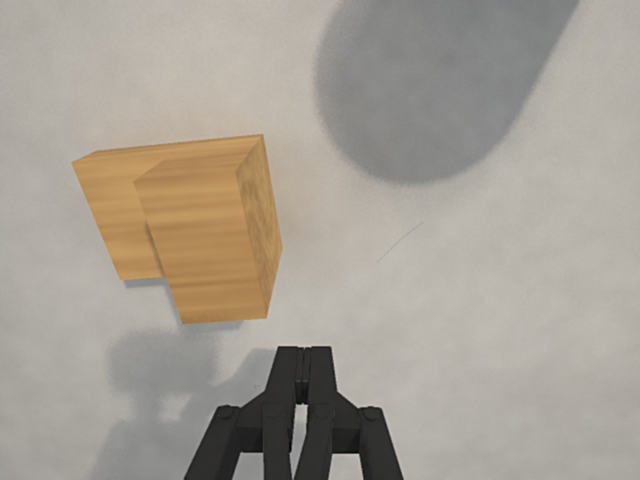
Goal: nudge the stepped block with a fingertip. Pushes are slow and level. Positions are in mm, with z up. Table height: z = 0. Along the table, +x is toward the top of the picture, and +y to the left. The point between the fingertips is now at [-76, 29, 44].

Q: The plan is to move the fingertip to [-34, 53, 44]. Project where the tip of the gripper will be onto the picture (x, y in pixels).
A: [231, 267]

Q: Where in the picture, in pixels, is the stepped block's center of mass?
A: [201, 219]

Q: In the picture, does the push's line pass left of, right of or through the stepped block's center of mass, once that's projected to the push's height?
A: Right of it

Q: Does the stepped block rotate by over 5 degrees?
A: Yes

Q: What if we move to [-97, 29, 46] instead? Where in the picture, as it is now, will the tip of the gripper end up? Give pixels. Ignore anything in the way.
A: [305, 400]

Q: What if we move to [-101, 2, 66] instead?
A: [374, 454]

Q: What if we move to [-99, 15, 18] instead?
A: [337, 353]

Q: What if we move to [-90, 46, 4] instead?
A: [275, 319]
